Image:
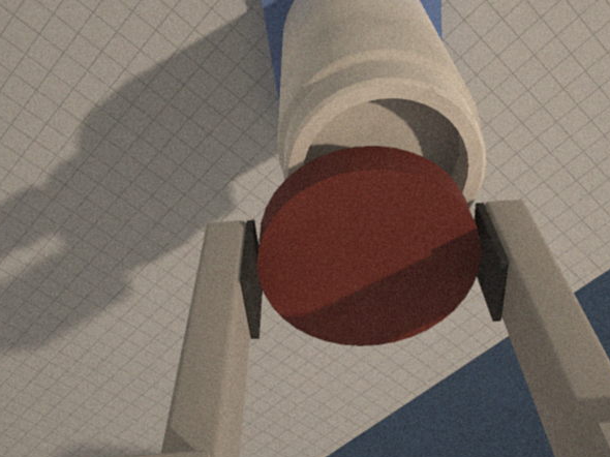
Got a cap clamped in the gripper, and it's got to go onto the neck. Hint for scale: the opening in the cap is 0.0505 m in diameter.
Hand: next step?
Move the cap 7.9 mm to the right and 16.8 mm toward the viewer. Then push it straight on.
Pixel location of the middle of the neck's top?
x=385, y=176
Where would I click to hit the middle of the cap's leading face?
x=365, y=239
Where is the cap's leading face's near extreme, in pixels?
x=346, y=147
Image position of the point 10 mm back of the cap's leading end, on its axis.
x=368, y=263
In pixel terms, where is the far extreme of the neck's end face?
x=397, y=251
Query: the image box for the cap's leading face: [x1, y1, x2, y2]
[259, 145, 469, 316]
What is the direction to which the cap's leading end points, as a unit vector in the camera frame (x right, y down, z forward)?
[-0.03, -0.59, 0.81]
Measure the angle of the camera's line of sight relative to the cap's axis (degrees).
36.5
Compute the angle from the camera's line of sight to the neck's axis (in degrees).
31.2
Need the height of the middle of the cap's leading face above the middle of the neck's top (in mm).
1.5
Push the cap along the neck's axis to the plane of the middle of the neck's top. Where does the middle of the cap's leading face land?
x=364, y=236
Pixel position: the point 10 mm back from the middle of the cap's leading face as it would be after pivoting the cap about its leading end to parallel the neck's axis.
x=368, y=263
